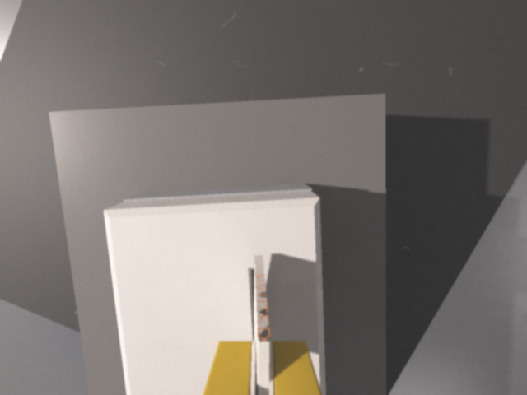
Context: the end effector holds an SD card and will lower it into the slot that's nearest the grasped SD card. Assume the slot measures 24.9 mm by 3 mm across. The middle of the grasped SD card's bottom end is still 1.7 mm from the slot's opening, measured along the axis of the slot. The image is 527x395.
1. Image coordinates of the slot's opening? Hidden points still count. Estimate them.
(258, 314)
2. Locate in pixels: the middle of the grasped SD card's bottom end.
(258, 298)
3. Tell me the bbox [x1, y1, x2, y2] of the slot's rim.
[250, 269, 267, 358]
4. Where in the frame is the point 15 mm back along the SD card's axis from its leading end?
(260, 335)
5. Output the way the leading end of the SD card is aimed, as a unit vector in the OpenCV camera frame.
[-0.04, -0.28, 0.96]
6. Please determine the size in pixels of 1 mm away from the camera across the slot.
3.6
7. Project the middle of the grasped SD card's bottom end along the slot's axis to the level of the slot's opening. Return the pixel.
(258, 295)
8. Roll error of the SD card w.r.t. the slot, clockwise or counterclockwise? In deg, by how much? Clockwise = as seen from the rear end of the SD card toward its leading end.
3° clockwise
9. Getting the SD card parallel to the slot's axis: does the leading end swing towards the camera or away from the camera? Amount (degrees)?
8° away
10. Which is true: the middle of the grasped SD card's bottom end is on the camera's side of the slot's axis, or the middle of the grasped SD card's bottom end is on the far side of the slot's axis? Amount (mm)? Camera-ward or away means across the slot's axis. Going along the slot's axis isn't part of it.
5.5 mm to the camera's side
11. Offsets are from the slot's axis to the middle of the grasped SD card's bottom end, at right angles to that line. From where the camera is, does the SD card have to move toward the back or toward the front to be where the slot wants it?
back
